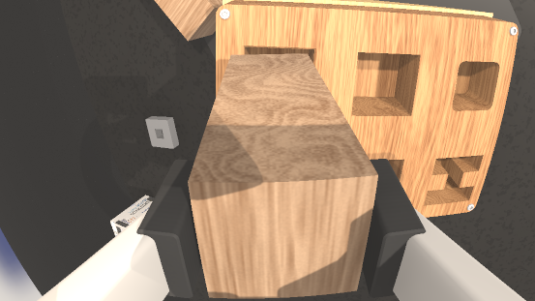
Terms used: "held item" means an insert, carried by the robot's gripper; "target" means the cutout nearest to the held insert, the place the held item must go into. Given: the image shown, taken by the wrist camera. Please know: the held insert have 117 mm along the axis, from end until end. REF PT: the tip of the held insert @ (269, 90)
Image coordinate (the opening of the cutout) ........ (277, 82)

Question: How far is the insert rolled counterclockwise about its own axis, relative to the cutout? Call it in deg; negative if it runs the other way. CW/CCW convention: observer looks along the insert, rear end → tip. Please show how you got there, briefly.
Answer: Across its tip, its midline runs from (232, 91) to (306, 89)
Matched to the cutout, that would run from (232, 89) to (306, 91)
So it's rolled about 3° counterclockwise
Answer: 3
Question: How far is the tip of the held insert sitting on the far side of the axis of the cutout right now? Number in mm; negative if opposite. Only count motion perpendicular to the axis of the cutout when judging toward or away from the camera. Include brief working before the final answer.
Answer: Tip at (269, 90), cutout at (277, 82)
Gap along the axis ≈ 20.0 mm
Pushed straight in, it lands at (270, 79)
Its miss has a component of 2.1 px toward the camera
Scale that way ≈ 1.6 px/mm
Offset = 2.1 / 1.6 = 1.3 mm
Answer: -1.3
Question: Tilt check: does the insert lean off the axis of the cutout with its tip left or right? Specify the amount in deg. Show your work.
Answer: Tip at (269, 90)
50 mm back along its center line: (273, 130)
If it were straight, that would be at (266, 130)
The difference has a component of 7.2 px right
At about 2.47 px/mm, that's 7.2 / 2.47 = 2.9 mm
Its rear end leans asin(2.9 / 50) = 3° that way, so its tip points left
Answer: Left, 3°
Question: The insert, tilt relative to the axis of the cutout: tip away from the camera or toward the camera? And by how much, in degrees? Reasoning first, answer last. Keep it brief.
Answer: Tip at (269, 90)
50 mm back along its center line: (273, 130)
If it were straight, that would be at (266, 130)
The difference has a component of 0.3 px away from the camera
At about 2.21 px/mm, that's 0.3 / 2.21 = 0.1 mm
Its rear end leans asin(0.1 / 50) = 0° that way
Answer: 0°
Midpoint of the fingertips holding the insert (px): (281, 194)
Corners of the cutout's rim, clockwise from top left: (244, 47), (314, 49), (309, 115), (243, 112)
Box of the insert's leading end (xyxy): [230, 53, 307, 125]
